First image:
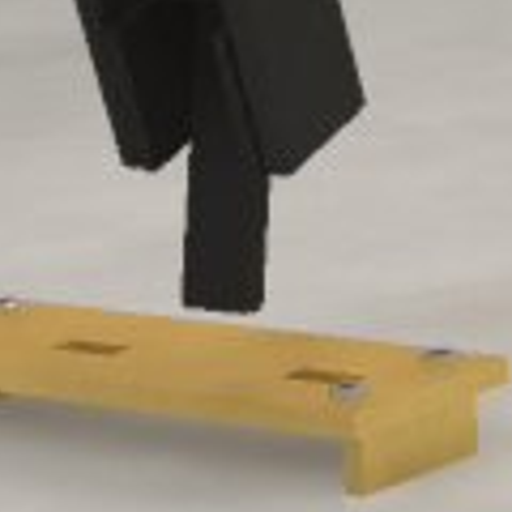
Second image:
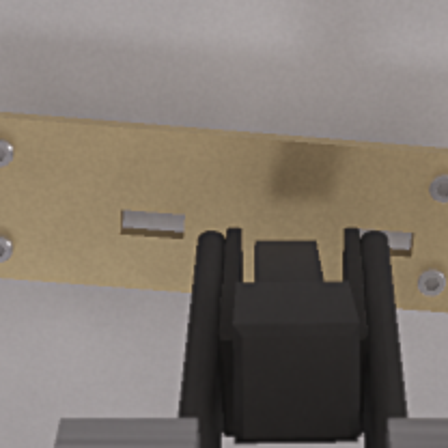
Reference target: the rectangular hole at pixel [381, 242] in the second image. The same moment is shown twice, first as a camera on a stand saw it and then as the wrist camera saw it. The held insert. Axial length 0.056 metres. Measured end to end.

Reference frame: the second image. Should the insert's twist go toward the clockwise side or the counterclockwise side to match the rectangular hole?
clockwise
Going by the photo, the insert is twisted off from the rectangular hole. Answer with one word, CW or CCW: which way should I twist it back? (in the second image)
CW
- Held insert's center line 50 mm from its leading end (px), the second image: x=295, y=368
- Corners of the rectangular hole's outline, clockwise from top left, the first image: x=278, y=377, x=301, y=368, x=369, y=377, x=345, y=386
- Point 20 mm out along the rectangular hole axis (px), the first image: x=316, y=215
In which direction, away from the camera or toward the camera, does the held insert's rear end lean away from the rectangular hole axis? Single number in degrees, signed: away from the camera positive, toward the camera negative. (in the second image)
-8
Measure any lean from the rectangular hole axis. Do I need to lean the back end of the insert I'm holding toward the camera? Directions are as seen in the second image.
No.
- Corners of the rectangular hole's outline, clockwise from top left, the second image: x=351, y=227, x=414, y=233, x=411, y=257, x=348, y=252
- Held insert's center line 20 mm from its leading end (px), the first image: x=230, y=147
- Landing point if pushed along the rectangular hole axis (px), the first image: x=224, y=364
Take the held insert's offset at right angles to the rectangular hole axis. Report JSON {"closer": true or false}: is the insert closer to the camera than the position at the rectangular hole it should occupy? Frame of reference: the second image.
{"closer": true}
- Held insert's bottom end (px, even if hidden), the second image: x=285, y=250
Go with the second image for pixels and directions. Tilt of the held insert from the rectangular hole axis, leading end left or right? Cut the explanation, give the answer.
Left
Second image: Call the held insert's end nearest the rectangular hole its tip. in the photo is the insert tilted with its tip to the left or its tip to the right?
left
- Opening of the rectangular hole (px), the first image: x=323, y=377
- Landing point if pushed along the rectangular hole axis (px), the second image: x=285, y=233
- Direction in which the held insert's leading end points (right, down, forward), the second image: [-0.03, -0.16, 0.99]
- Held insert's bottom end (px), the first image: x=221, y=310
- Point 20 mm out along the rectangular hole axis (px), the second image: x=392, y=296
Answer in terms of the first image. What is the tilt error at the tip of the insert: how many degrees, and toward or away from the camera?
5° toward the camera
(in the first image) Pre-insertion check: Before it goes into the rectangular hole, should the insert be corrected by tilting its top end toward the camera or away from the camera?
Its top end should be tilted 5° toward the camera.
